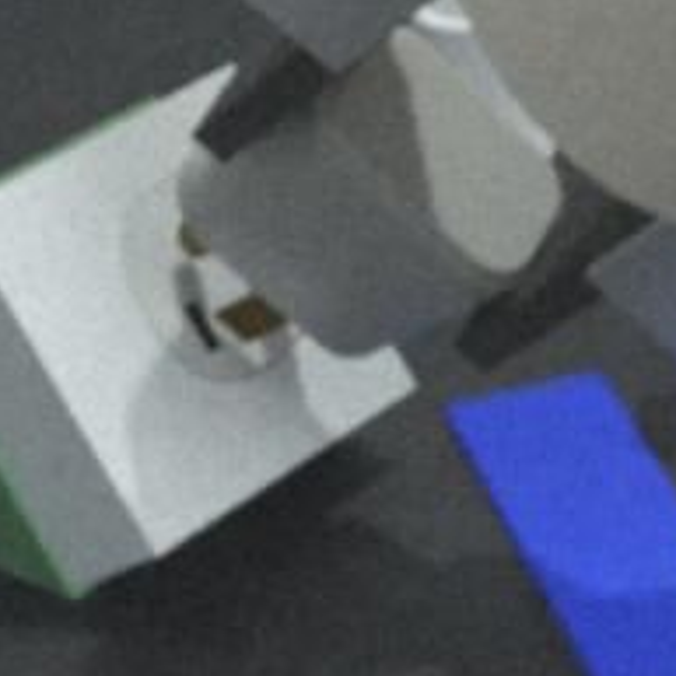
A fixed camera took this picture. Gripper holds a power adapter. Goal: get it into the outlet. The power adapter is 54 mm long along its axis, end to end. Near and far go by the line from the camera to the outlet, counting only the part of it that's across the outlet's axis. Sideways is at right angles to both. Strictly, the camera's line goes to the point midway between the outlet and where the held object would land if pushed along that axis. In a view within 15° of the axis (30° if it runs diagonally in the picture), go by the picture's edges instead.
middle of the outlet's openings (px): x=216, y=275
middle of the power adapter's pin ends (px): x=223, y=271
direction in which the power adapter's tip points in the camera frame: [-0.71, 0.30, 0.63]
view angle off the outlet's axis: 36 degrees
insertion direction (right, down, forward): [-0.72, 0.28, 0.64]
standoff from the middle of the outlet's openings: 3.0 mm
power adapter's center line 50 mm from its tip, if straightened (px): x=435, y=171
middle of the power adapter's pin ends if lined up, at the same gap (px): x=228, y=269
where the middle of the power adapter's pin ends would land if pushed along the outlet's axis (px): x=211, y=277
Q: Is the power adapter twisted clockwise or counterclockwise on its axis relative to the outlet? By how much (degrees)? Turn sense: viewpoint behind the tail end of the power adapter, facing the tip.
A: counterclockwise, 22 degrees
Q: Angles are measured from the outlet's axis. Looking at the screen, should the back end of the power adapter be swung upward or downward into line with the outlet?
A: downward
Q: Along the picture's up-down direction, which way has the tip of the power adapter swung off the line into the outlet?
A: Downward
